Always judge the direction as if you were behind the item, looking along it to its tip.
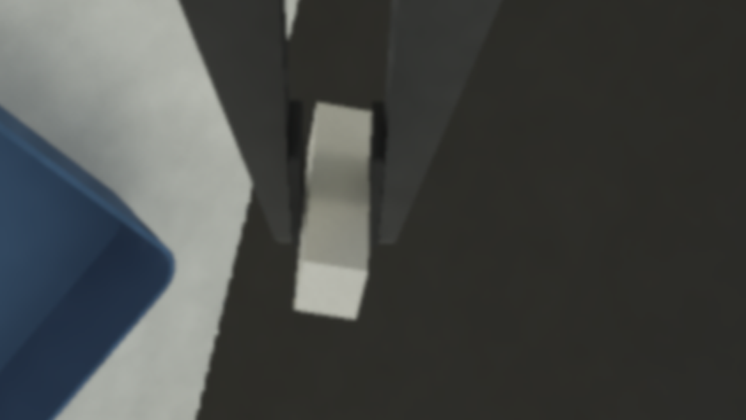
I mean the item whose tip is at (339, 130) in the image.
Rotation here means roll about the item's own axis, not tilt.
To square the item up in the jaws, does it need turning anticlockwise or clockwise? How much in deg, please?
Anticlockwise, 9°
